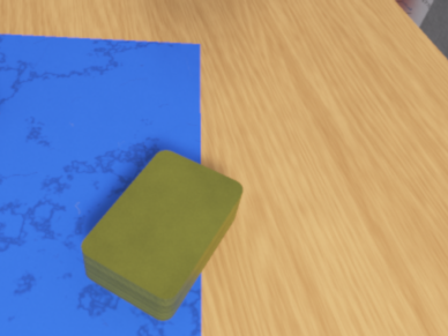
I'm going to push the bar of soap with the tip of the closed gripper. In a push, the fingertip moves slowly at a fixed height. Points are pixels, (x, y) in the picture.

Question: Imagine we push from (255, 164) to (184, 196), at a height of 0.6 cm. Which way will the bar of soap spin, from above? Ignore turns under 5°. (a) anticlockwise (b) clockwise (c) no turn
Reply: a
